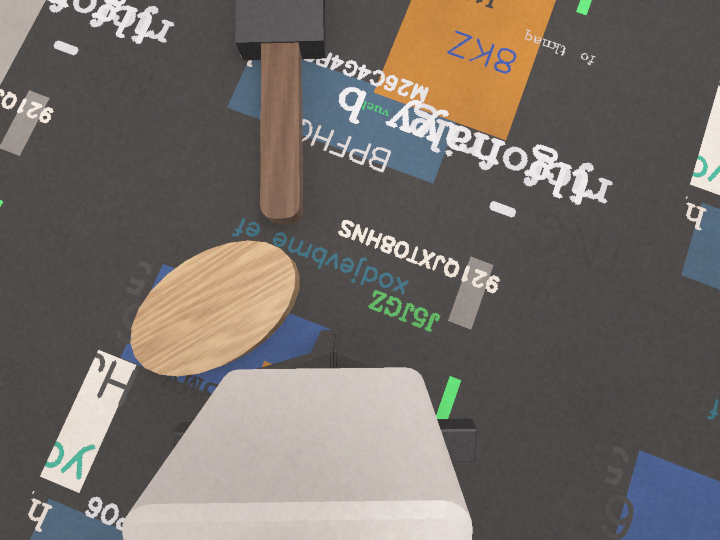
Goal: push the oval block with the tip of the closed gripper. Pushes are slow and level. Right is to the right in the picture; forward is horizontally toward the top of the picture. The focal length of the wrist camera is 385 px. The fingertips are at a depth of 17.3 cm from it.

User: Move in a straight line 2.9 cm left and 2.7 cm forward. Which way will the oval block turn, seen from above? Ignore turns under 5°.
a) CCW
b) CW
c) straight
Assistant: a

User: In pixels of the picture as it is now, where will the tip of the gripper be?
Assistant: (274, 294)

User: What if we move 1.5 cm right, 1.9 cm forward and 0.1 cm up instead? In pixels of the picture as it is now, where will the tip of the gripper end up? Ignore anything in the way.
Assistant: (369, 311)
